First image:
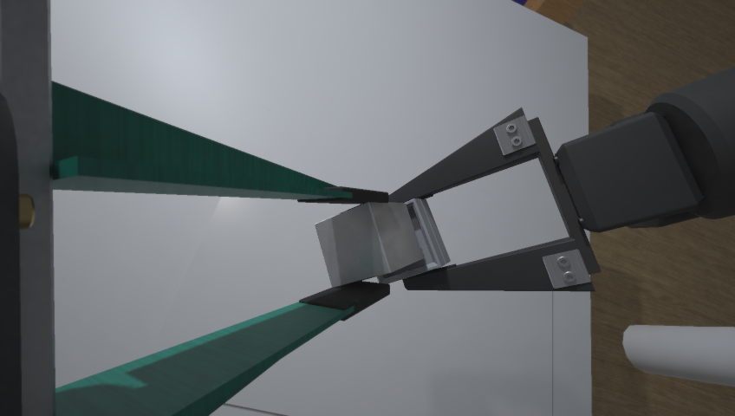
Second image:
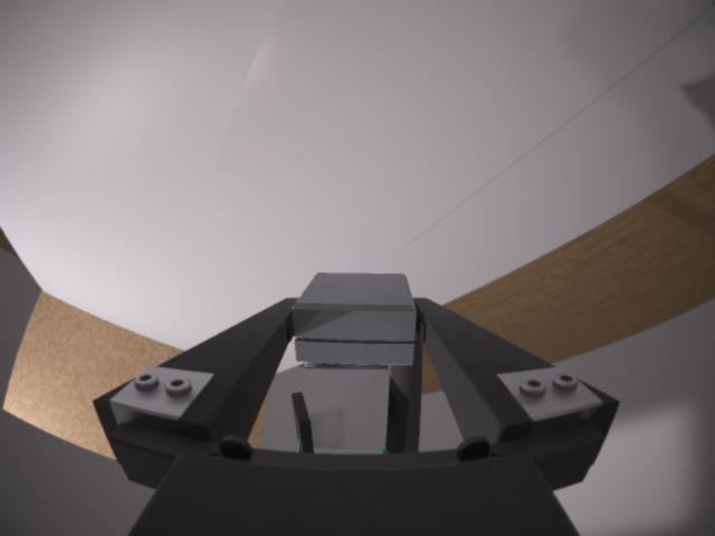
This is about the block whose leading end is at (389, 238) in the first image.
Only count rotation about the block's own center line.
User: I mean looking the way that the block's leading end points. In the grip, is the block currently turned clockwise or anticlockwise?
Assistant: anticlockwise
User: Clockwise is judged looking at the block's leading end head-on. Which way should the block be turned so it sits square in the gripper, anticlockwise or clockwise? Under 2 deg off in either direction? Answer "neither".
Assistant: anticlockwise
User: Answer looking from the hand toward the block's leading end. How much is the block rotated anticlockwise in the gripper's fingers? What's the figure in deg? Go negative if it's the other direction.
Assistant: 18
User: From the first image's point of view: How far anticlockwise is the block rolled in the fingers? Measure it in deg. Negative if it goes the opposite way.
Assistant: 18
